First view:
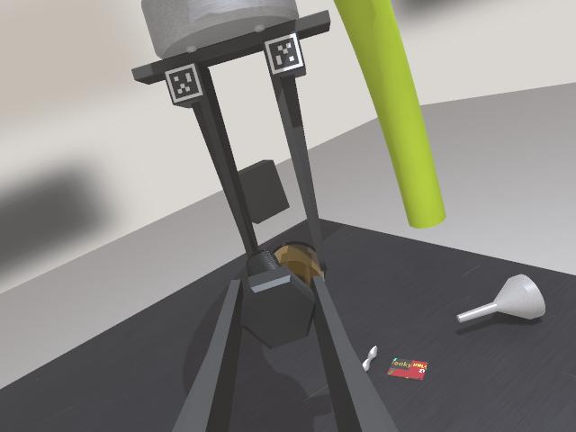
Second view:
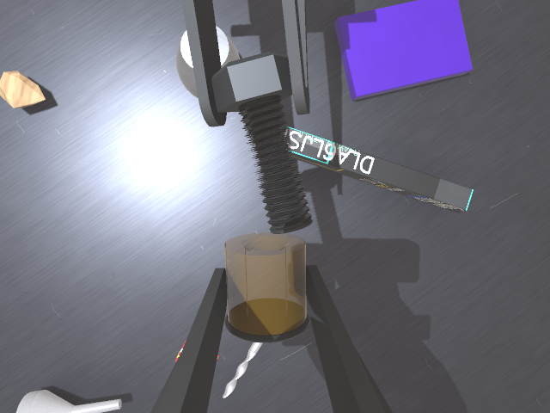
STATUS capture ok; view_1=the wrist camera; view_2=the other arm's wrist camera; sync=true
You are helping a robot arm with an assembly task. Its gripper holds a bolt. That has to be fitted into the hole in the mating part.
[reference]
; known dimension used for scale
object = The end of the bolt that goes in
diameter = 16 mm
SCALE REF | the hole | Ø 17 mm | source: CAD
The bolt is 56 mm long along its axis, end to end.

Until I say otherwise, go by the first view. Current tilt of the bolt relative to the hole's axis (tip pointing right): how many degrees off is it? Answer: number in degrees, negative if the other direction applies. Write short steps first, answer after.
Tip at (262, 264)
50 mm back along its center line: (277, 307)
If it were straight, that would be at (245, 307)
The difference has a component of 31.6 px right
At about 2.73 px/mm, that's 31.6 / 2.73 = 11.6 mm
Its rear end leans asin(11.6 / 50) = 13° that way, so its tip points left
Answer: -13
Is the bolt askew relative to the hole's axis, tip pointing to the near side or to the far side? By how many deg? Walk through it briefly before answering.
Tip at (262, 264)
50 mm back along its center line: (277, 307)
If it were straight, that would be at (245, 307)
The difference has a component of 6.8 px to the near side
At about 2.54 px/mm, that's 6.8 / 2.54 = 2.7 mm
Its rear end leans asin(2.7 / 50) = 3° that way, so its tip points to the far side
Answer: 3° to the far side
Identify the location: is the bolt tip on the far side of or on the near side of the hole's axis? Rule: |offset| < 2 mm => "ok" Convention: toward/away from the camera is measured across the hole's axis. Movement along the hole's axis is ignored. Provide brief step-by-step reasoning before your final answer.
The first view: tip at (262, 264), hole at (293, 291)
The second view: tip at (291, 227), hole at (265, 242)
Let g be the gap along the axis, d the offset away from the first view's camera, and s the offset to the right in the first view
s ≈ -18.4 mm
In the first view it looks -10.9 mm out along the axis: 0.38 g + 0.92 d + 0.11 s = -10.9
In the second view it looks 5.1 mm out along the axis: 0.96 g + 0.25 d + 0.13 s = 5.1
Solving: g = 11.6 mm, d = -14.4 mm
Answer: Near side
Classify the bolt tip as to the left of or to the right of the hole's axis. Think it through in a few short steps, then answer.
Tip at (262, 264), hole at (293, 291)
Gap along the axis ≈ 11.5 mm
Pushed straight in, it lands at (264, 257)
Its miss has a component of 35.4 px left
Scale that way ≈ 1.93 px/mm
Offset = 35.4 / 1.93 = 18.3 mm
Answer: Left
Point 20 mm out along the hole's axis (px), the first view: (291, 307)
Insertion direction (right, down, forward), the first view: [0.07, -0.20, 0.98]
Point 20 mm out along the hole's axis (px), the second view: (263, 194)
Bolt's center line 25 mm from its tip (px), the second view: (273, 158)
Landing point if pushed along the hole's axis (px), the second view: (292, 258)
